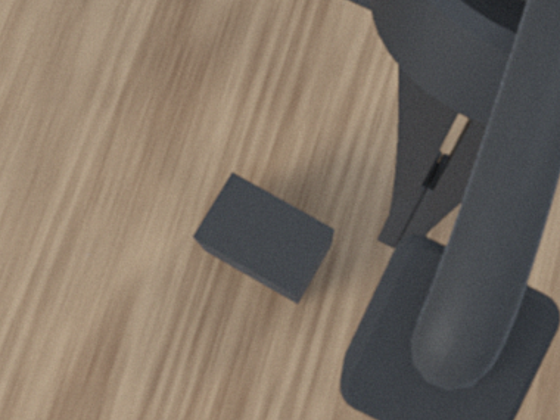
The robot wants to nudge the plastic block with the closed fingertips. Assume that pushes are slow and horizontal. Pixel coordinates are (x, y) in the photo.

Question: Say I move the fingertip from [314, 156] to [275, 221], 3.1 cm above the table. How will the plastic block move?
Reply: It slides along with almost no turn.
